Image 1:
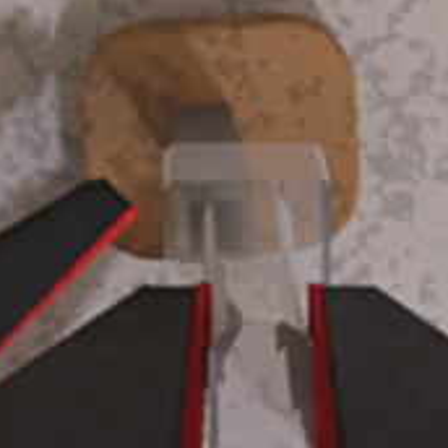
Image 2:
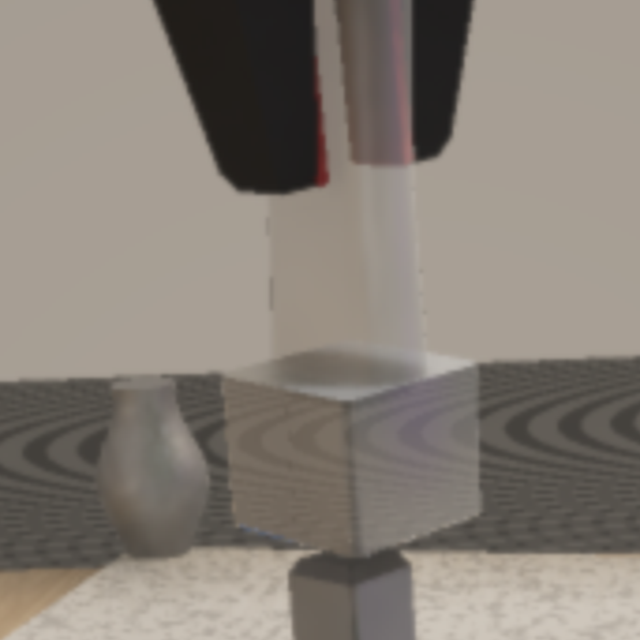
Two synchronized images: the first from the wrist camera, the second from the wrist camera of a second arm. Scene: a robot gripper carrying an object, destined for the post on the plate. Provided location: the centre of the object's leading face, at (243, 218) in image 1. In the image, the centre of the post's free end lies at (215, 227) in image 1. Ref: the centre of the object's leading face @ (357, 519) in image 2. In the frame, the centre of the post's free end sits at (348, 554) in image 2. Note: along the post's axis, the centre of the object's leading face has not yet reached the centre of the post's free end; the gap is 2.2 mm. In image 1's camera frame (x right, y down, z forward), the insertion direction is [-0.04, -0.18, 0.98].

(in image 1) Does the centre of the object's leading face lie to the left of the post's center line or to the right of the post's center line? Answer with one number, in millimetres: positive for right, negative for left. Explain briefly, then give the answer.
Leading end at (243, 218), post at (215, 227)
Gap along the axis ≈ 2.2 mm
Pushed straight on, it lands at (242, 212)
Its miss has a component of 26.3 px right
Scale that way ≈ 9.97 px/mm
Offset = 26.3 / 9.97 = 2.6 mm
=> 2.6
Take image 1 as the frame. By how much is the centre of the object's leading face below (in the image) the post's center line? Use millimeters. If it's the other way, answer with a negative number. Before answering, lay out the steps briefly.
Leading end at (243, 218), post at (215, 227)
Gap along the axis ≈ 2.2 mm
Pushed straight on, it lands at (242, 212)
Its miss has a component of 14.2 px toward the top of the picture
Scale that way ≈ 9.68 px/mm
Offset = 14.2 / 9.68 = 1.5 mm
=> -1.5
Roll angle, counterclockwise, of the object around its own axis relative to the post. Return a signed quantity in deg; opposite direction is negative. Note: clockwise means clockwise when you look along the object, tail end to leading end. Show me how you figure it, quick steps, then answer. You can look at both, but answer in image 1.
Across its leading end, its midline runs from (165, 218) to (321, 217)
Matched to the post, that would run from (165, 222) to (321, 214)
So it's rolled about 3° clockwise
=> -3
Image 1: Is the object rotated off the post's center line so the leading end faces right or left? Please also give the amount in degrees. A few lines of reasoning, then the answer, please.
Leading end at (243, 218)
30 mm back along its center line: (253, 326)
If it were straight, that would be at (263, 309)
The difference has a component of 9.9 px left
At about 11.91 px/mm, that's 9.9 / 11.91 = 0.8 mm
Its tail end leans asin(0.8 / 30) = 2° that way, so its leading end points right
=> Right, 2°
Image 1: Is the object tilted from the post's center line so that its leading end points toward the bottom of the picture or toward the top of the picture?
Up
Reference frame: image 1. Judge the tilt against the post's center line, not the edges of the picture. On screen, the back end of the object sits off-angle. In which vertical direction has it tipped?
Down
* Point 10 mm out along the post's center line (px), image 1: (220, 254)
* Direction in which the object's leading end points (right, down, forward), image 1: [-0.02, -0.22, 0.97]
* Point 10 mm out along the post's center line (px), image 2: (340, 436)
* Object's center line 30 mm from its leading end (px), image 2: (337, 155)
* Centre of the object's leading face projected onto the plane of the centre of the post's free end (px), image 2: (358, 544)
